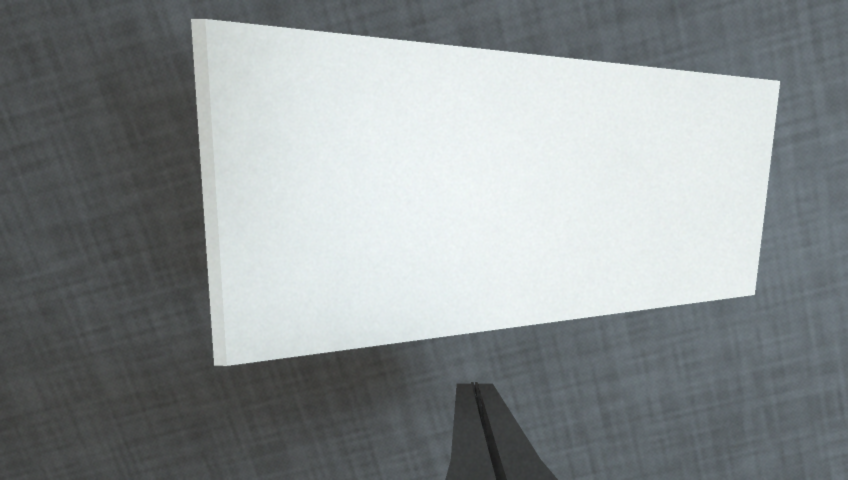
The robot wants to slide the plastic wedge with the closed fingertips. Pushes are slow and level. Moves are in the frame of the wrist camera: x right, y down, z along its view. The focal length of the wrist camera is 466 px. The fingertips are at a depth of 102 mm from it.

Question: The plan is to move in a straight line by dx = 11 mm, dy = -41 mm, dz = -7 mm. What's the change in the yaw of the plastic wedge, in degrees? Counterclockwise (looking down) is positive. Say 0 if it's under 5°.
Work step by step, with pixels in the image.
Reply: The push goes from (473, 409) to (530, 220).
In the image, it goes mostly up.
The center of mass is at (461, 192).
The push's line passes right of the center of mass.
Pushing up, right of the center of mass, turns it counterclockwise.
Answer: 22

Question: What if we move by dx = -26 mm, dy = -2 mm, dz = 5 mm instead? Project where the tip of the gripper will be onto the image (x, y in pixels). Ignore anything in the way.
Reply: (358, 392)

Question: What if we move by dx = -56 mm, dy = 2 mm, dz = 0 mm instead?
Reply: (220, 420)
